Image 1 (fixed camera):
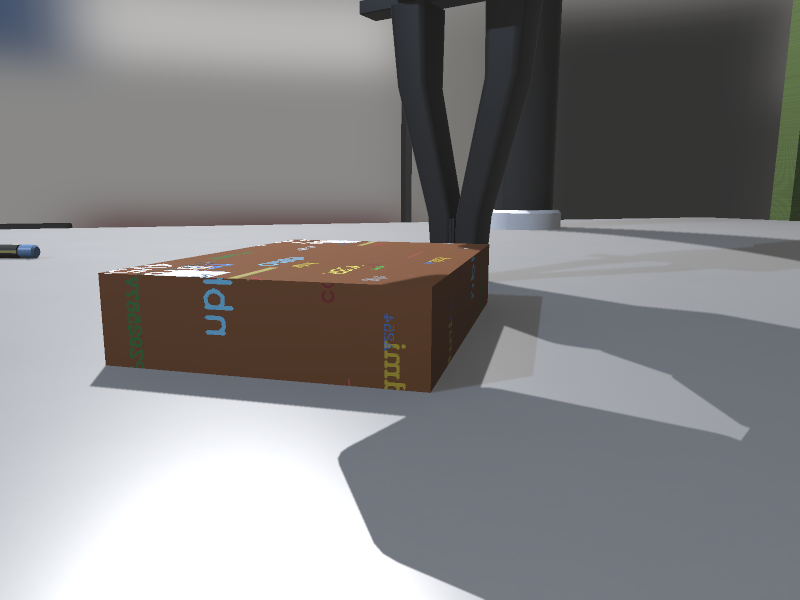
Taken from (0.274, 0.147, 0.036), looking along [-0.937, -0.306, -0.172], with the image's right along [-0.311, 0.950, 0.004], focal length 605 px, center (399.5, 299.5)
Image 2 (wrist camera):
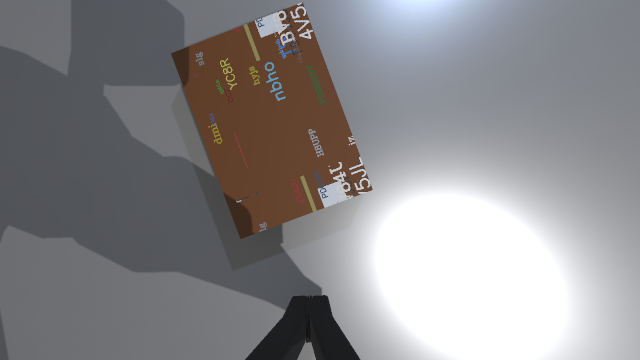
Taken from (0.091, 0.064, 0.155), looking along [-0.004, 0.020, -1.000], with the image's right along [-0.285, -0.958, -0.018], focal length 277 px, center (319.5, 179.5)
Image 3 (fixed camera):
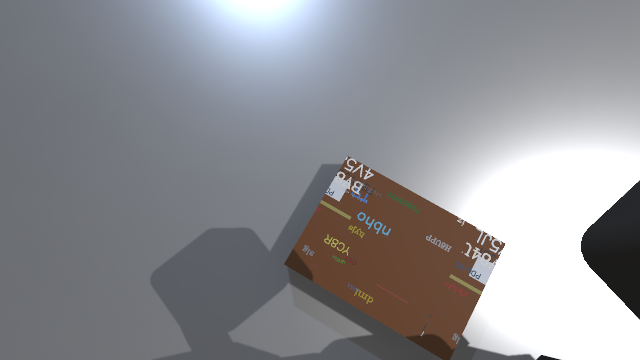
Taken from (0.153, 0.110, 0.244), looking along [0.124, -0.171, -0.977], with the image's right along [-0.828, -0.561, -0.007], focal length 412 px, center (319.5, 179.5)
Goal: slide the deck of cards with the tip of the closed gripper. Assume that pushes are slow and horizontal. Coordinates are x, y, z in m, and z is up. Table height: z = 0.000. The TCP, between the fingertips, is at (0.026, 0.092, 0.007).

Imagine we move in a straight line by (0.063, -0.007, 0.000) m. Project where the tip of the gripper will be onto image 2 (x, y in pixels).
(288, 192)

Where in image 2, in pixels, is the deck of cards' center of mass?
(275, 125)

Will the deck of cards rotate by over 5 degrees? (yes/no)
no
